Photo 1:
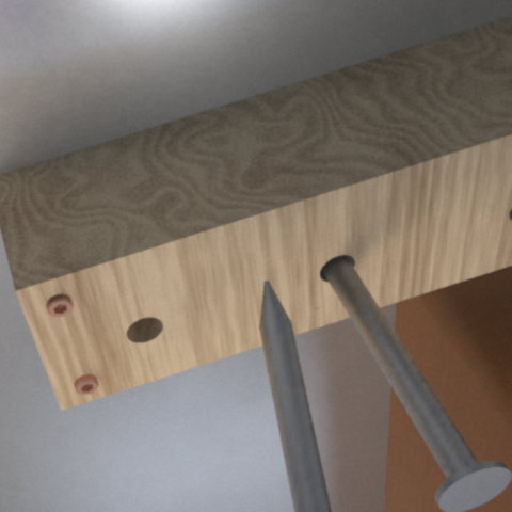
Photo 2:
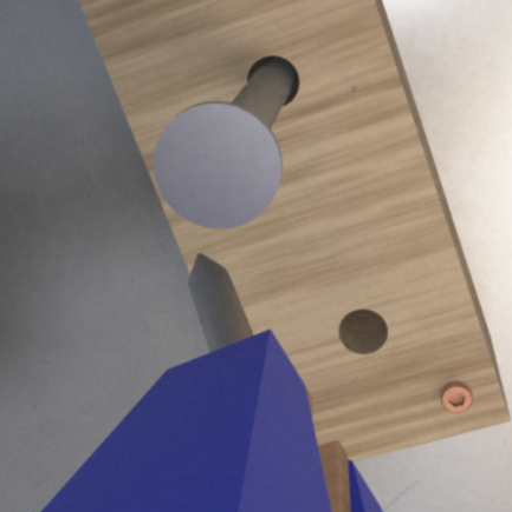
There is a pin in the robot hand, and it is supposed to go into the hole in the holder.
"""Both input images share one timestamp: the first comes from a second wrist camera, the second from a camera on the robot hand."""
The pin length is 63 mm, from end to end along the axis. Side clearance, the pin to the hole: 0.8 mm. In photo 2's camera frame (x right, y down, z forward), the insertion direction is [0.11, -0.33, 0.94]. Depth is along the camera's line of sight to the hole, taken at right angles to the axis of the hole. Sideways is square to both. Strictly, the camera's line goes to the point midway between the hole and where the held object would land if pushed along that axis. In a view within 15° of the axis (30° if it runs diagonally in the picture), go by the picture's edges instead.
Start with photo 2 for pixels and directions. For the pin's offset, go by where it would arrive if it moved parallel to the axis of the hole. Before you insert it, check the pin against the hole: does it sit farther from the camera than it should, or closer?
Closer
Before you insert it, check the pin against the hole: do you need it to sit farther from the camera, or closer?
Farther
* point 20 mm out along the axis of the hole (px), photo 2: (358, 405)
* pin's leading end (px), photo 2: (199, 255)
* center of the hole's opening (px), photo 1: (144, 330)
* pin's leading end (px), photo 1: (266, 281)
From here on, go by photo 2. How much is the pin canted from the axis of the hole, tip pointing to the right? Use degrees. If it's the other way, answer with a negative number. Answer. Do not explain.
-19
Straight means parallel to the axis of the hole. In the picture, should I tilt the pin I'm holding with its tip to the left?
No
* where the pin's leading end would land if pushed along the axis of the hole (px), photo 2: (212, 232)
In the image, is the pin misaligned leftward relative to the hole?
Yes
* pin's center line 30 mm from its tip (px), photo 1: (309, 492)
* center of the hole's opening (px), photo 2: (363, 331)
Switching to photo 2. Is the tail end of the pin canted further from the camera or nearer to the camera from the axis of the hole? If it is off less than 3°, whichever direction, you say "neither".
neither
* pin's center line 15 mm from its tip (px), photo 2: (221, 315)
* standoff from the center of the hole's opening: 8.8 mm
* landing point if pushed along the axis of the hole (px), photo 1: (244, 240)
